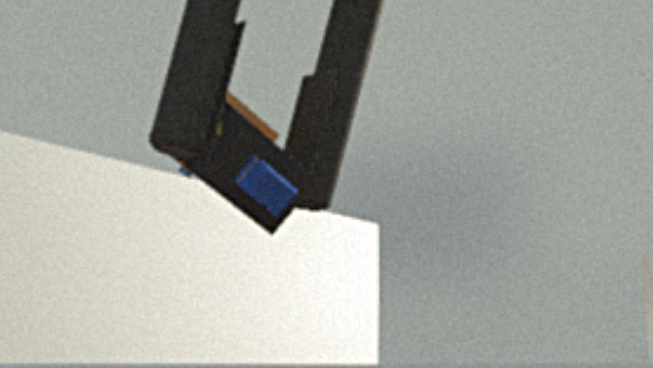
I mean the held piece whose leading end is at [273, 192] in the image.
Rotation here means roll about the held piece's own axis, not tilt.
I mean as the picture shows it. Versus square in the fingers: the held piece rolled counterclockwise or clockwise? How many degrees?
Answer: Clockwise, 14 degrees
